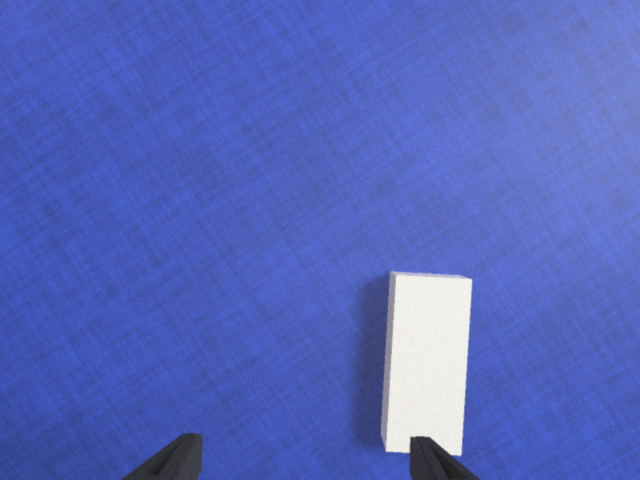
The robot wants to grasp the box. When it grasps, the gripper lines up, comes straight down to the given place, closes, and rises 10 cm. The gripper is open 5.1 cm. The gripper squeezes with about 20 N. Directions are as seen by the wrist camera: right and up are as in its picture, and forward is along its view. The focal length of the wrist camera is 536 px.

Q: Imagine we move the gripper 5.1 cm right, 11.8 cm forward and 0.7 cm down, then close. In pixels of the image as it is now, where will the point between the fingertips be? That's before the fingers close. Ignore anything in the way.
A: [421, 366]

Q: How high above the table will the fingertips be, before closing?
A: 0.7 cm

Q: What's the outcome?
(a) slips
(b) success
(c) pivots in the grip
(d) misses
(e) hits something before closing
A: b
